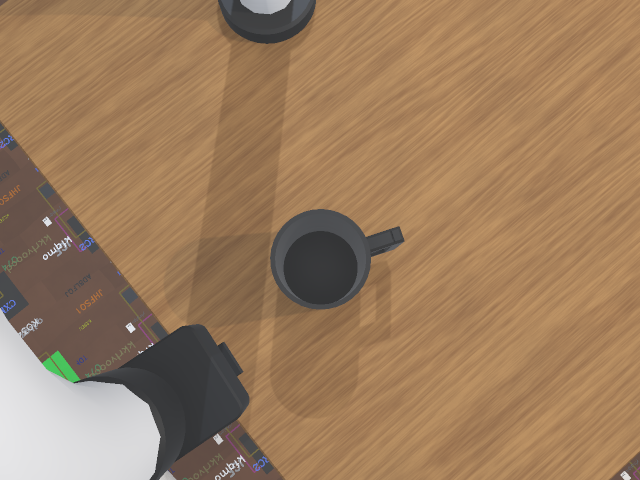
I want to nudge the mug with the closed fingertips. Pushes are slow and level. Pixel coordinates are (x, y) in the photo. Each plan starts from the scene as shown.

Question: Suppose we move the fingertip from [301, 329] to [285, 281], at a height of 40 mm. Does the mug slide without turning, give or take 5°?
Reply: No

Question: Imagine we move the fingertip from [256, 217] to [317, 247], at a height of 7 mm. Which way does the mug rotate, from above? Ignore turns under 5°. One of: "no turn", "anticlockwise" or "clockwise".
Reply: clockwise

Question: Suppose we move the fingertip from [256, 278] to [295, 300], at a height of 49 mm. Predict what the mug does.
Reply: It slides, and turns counterclockwise by about 30° (seen from above).
